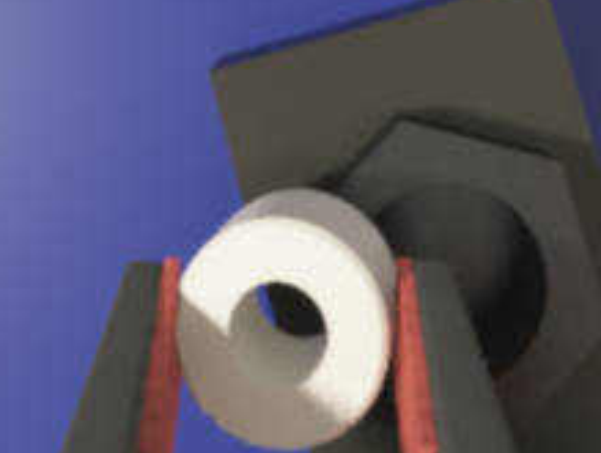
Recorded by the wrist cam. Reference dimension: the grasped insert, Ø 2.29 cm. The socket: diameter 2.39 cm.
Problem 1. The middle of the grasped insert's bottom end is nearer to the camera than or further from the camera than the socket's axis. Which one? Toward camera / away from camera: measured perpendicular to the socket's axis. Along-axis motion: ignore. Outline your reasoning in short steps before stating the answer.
Leading end at (301, 290), socket at (449, 284)
Gap along the axis ≈ 3.5 mm
Pushed straight in, it lands at (301, 282)
Its miss has a component of 44.8 px nearer to the camera
Scale that way ≈ 8.68 px/mm
Offset = 44.8 / 8.68 = 5.2 mm
=> nearer

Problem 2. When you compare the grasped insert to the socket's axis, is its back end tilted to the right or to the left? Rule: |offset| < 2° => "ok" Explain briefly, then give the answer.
Leading end at (301, 290)
10 mm back along its center line: (286, 317)
If it were straight, that would be at (302, 317)
The difference has a component of 15.3 px to the left
At about 9.27 px/mm, that's 15.3 / 9.27 = 1.7 mm
Its back end leans asin(1.7 / 10) = 10° that way, so its leading end points to the right
=> left
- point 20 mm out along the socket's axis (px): (478, 339)
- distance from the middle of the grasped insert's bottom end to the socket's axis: 17.9 mm
